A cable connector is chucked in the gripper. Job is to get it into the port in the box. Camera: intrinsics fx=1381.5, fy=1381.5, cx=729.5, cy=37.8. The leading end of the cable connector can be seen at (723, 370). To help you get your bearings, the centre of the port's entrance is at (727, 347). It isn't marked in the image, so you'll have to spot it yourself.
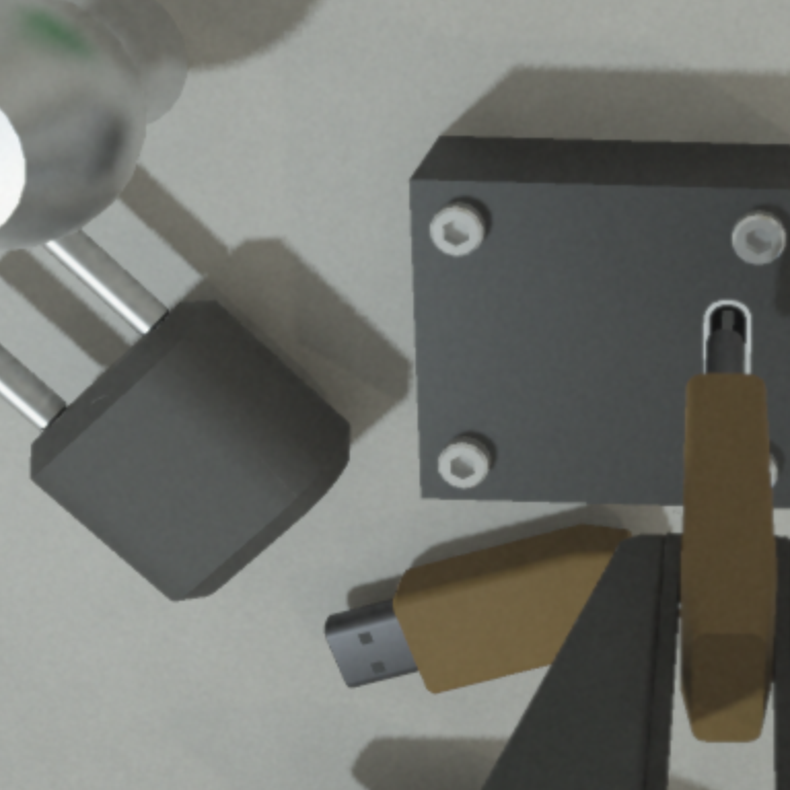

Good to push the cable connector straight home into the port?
No. Tilt the cable connector's rear end 7° toward the viewer, pivoting on its tip. Move the cable connector 0.003 m away from the viewer. Then slide it straight in.
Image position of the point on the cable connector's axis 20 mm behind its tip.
(725, 497)
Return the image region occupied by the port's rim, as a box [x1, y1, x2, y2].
[707, 304, 746, 390]
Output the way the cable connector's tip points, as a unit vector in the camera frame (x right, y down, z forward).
[-0.01, -0.37, 0.93]
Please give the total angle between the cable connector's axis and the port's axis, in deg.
8°
